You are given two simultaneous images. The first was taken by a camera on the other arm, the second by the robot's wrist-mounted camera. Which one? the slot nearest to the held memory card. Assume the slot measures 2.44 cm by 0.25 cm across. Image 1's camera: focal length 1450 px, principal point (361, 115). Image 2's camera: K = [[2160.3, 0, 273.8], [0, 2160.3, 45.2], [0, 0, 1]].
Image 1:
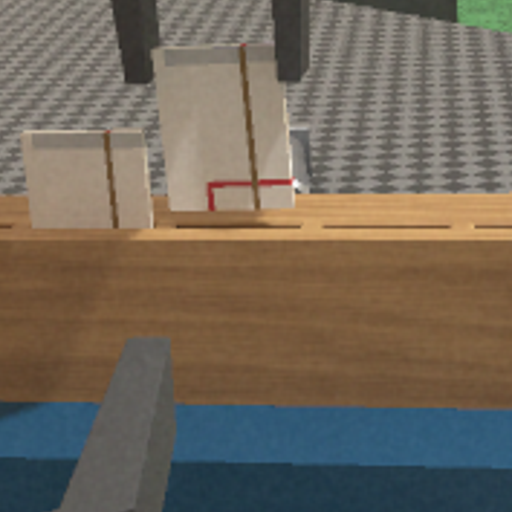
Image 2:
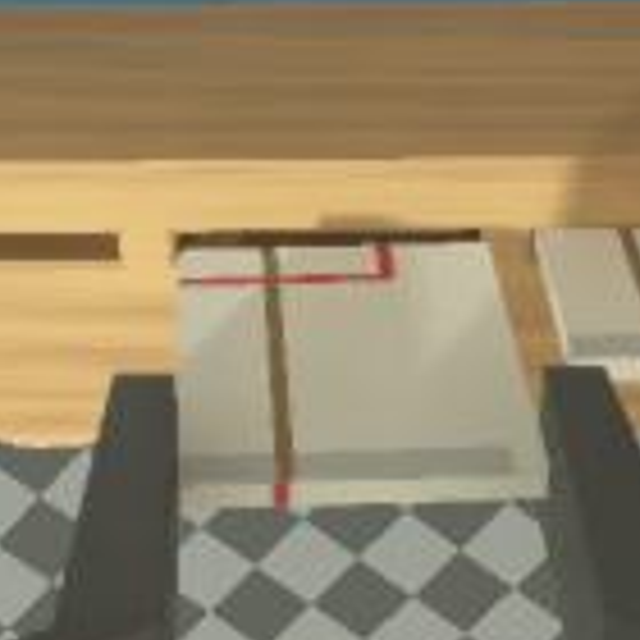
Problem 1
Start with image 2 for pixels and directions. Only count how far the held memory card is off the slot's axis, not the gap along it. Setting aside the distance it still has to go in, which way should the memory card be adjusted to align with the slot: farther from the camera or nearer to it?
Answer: Farther

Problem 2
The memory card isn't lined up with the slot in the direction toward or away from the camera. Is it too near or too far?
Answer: Too near
